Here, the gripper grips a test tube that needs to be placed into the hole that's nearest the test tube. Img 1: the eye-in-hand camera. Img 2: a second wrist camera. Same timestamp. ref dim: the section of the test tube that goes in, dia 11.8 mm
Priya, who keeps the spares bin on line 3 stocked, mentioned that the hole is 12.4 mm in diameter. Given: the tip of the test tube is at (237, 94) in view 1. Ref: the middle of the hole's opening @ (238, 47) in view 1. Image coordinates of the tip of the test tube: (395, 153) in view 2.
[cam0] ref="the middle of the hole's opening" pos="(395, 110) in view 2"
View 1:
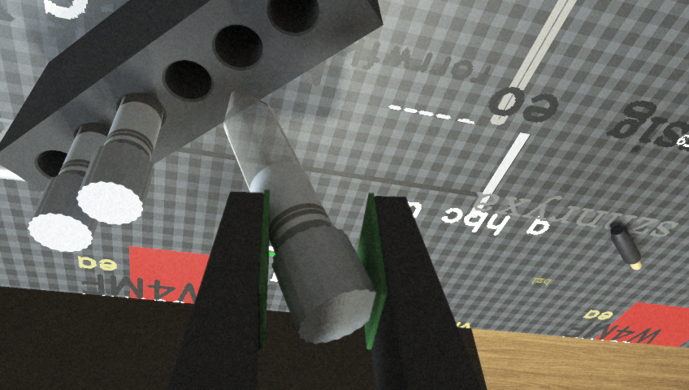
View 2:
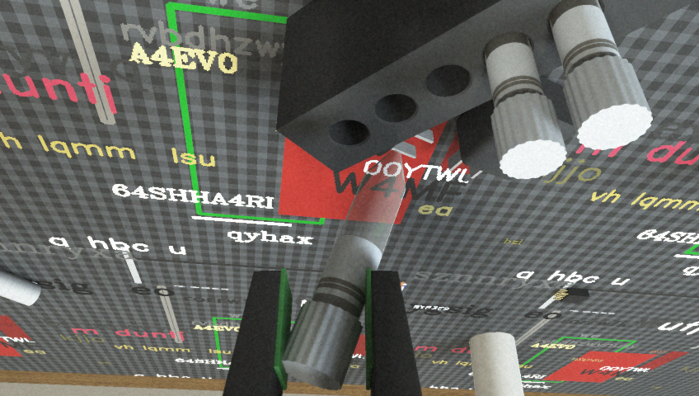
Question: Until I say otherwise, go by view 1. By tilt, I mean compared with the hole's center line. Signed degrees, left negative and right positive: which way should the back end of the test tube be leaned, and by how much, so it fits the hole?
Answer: -19°
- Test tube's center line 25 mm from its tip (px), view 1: (268, 162)
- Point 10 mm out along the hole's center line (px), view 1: (235, 68)
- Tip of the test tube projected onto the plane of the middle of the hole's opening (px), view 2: (393, 105)
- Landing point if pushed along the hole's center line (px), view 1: (242, 54)
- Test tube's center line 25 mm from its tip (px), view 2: (367, 226)
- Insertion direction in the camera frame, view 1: [-0.06, -0.71, 0.70]

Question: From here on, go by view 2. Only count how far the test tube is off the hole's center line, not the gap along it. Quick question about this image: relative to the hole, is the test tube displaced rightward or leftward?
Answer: It's displaced leftward.

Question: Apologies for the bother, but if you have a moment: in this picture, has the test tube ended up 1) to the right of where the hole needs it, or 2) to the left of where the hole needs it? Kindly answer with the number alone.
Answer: 2

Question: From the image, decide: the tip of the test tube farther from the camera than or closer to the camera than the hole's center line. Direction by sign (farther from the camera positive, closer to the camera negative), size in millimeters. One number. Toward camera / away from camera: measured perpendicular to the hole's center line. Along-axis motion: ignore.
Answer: -2.1

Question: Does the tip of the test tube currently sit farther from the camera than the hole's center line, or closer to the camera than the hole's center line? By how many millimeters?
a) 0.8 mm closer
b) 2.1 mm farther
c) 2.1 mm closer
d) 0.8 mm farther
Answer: c
